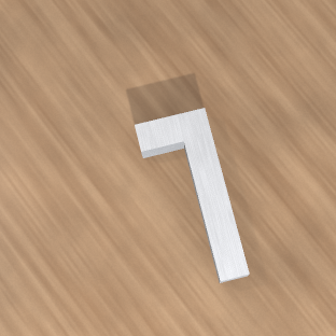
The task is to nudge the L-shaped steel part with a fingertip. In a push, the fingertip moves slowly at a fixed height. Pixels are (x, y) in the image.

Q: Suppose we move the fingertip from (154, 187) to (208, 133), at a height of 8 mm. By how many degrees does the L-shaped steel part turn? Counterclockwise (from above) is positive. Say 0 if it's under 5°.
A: -21
